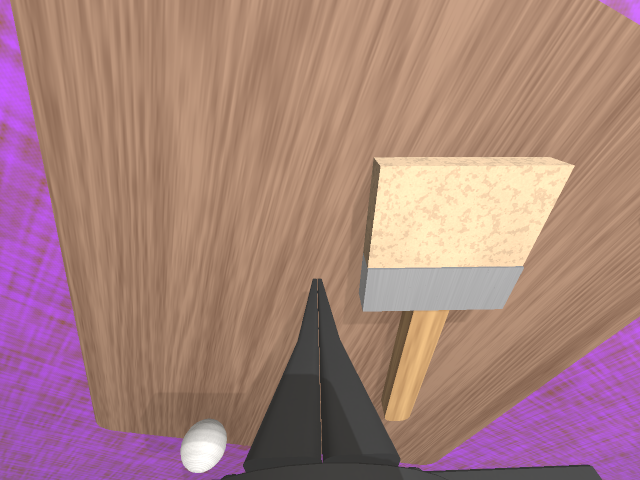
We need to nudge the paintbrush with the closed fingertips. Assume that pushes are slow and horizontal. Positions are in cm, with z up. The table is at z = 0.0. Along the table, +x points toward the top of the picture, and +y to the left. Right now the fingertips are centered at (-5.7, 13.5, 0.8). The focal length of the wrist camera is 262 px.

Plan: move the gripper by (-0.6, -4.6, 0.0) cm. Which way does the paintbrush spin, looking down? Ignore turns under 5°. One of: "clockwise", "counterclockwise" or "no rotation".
no rotation
